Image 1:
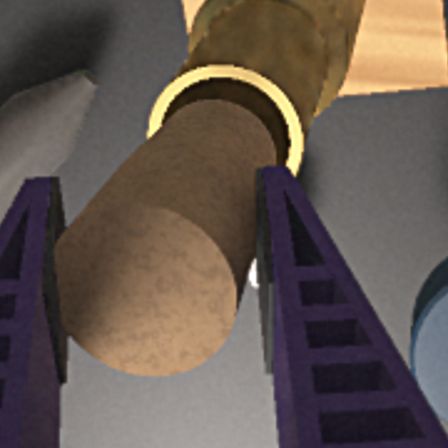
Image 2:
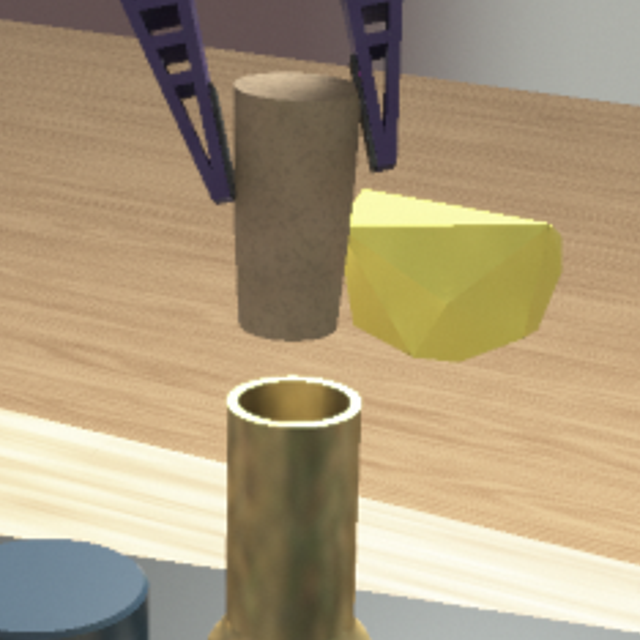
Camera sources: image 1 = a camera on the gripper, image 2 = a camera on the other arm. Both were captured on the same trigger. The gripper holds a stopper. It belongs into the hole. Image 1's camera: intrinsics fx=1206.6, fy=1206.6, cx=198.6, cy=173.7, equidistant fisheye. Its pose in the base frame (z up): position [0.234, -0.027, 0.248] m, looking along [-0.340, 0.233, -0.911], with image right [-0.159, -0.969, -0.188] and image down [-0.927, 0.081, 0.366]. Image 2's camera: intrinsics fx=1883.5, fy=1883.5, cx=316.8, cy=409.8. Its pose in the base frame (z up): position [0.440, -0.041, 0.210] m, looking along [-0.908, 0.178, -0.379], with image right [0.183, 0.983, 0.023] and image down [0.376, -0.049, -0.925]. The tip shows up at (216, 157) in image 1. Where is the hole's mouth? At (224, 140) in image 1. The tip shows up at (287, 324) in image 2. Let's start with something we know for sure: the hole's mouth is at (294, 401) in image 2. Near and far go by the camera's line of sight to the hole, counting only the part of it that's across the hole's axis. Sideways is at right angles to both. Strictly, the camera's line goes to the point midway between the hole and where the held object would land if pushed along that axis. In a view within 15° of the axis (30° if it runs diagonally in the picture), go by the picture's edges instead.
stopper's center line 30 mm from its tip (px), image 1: (153, 270)
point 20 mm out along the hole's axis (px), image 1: (194, 201)
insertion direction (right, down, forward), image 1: [0.19, -0.37, 0.91]
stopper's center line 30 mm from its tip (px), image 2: (296, 119)
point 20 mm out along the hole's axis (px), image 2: (296, 272)
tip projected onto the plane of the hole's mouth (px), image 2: (286, 407)
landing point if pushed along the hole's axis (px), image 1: (234, 121)

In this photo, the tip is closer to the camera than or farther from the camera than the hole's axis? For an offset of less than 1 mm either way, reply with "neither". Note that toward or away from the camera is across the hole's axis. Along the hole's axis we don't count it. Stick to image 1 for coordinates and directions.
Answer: closer

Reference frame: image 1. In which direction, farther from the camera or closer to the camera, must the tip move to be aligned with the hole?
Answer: farther

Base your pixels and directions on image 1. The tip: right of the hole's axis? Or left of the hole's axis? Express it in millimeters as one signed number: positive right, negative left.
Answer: 0

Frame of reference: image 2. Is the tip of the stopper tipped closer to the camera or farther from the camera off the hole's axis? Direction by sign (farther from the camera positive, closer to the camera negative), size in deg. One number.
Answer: 0
